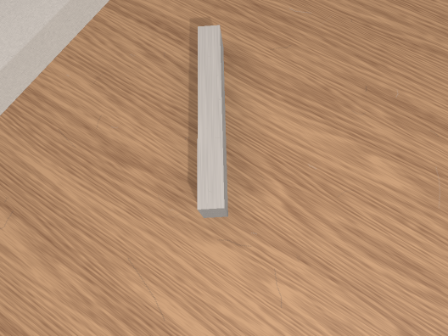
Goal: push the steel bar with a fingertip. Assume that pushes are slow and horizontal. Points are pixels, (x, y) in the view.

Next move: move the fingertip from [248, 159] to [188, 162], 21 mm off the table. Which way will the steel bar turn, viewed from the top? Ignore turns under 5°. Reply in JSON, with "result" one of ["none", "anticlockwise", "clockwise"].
{"result": "clockwise"}
